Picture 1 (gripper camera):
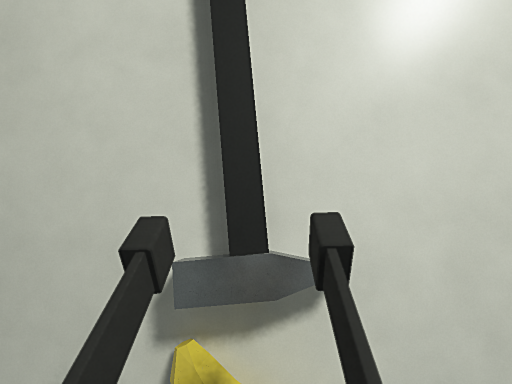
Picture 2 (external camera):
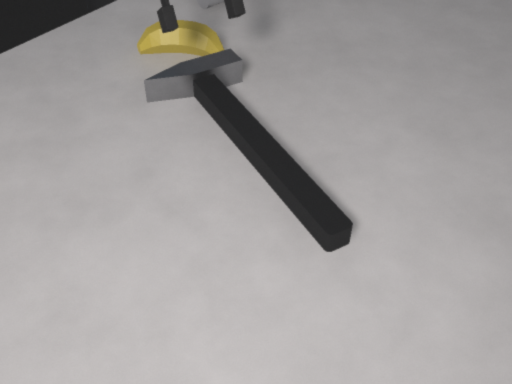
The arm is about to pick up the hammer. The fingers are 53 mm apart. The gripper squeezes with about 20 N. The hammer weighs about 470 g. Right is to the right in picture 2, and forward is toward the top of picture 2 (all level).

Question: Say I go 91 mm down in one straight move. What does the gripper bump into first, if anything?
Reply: The hammer
